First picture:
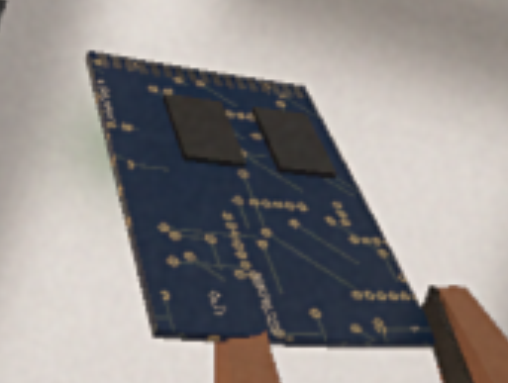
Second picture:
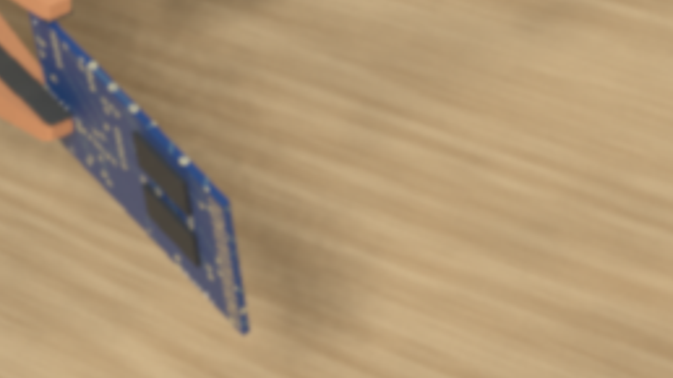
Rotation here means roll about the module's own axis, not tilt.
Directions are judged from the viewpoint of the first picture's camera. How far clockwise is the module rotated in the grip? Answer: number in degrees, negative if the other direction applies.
12
